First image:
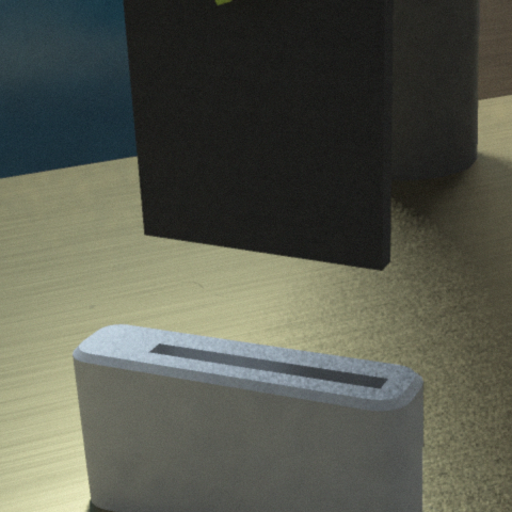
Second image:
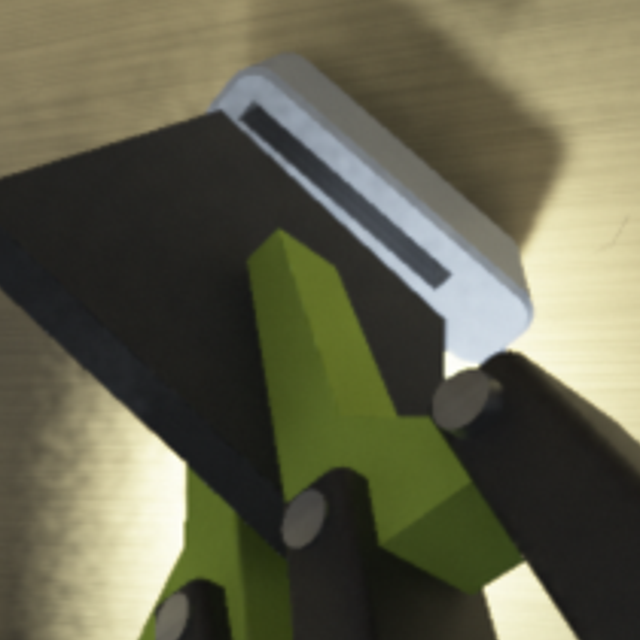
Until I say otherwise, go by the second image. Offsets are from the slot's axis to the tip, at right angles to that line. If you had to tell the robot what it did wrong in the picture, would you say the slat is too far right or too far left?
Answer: I'd say it's too far left.
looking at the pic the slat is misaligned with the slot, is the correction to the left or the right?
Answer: to the right
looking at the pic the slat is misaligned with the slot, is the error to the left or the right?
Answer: to the left
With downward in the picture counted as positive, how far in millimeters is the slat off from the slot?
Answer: -1.6 mm
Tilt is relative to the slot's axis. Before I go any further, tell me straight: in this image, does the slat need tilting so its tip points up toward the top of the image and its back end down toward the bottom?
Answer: Yes
